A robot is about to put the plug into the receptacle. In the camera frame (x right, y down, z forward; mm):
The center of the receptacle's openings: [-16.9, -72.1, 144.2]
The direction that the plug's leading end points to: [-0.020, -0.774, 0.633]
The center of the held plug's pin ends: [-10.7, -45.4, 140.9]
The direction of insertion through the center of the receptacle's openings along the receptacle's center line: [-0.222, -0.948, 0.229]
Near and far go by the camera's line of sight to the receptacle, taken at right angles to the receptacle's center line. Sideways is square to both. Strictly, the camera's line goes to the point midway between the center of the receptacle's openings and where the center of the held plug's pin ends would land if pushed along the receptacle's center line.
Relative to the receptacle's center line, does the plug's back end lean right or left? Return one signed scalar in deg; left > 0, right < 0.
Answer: 9
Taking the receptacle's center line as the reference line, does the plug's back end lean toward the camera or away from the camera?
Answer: Toward
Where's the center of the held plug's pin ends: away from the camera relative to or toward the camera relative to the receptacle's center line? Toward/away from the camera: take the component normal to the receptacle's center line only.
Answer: Away
